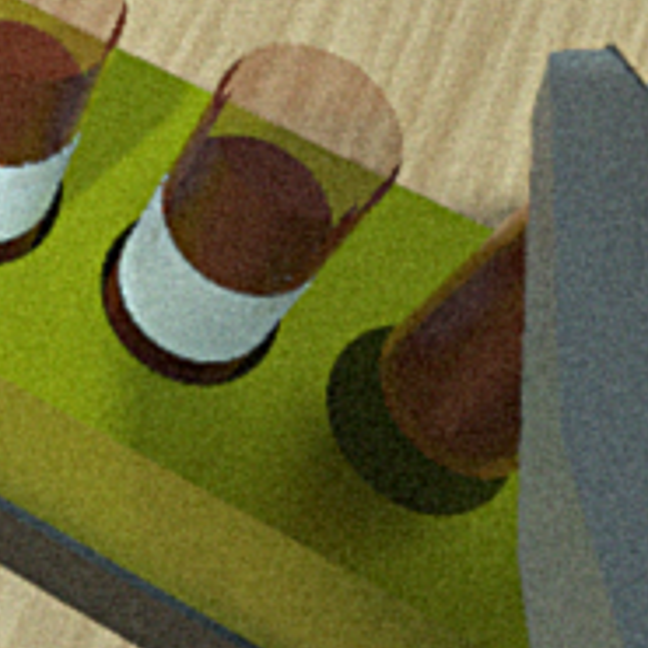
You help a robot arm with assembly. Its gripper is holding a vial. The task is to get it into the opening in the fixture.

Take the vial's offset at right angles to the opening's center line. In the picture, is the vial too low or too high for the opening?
It's too low in the picture.
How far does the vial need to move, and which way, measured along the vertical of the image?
1 mm toward the top
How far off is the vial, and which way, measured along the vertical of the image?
1 mm toward the bottom
